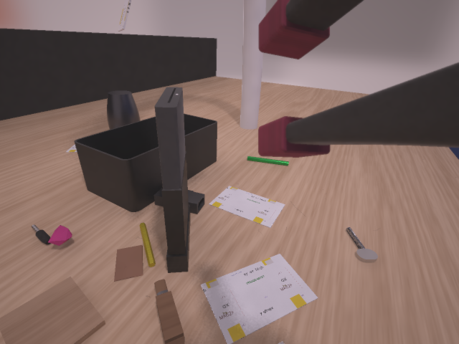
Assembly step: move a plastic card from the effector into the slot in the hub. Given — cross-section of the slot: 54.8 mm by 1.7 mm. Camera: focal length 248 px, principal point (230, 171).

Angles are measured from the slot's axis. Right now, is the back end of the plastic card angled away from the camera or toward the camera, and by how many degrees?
Away from the camera, 4 degrees
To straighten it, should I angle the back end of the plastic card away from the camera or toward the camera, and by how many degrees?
Toward the camera, 4 degrees
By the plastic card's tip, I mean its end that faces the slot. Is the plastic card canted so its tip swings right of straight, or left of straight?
Left
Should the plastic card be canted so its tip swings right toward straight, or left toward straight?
Right
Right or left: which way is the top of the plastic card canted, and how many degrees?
Right, 21 degrees
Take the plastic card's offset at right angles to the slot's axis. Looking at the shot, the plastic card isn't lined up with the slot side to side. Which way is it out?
Left
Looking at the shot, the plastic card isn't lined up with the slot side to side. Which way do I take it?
Right
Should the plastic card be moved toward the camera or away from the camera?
away from the camera
